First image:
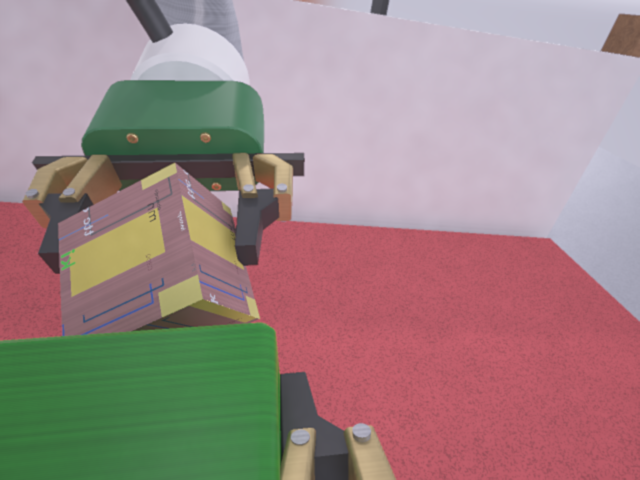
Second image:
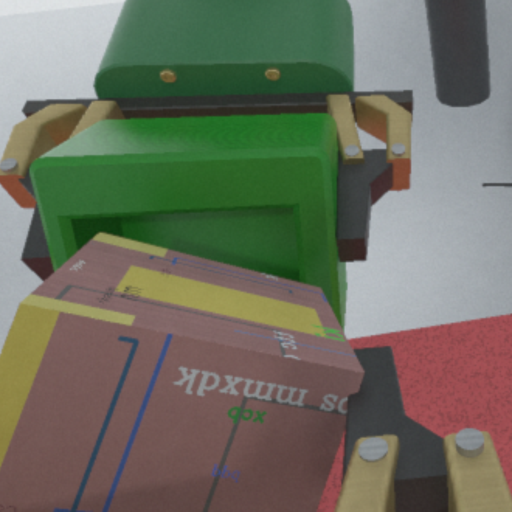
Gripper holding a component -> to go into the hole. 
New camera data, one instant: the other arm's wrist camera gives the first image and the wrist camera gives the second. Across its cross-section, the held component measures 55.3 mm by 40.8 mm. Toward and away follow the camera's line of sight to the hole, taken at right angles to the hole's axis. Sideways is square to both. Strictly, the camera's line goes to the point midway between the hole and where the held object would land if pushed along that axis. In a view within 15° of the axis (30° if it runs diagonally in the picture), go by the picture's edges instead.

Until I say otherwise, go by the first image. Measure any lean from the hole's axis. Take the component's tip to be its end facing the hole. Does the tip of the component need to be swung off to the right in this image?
No.

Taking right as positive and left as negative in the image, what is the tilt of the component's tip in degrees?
17°

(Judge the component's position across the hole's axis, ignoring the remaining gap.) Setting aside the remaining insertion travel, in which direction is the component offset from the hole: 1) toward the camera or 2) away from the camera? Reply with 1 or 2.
2

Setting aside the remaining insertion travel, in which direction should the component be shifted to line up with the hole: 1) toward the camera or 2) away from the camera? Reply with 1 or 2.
1

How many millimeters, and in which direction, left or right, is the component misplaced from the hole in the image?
3 mm, left

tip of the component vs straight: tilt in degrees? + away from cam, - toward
+10°

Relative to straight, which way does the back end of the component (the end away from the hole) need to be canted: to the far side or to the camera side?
Far side

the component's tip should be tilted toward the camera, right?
yes
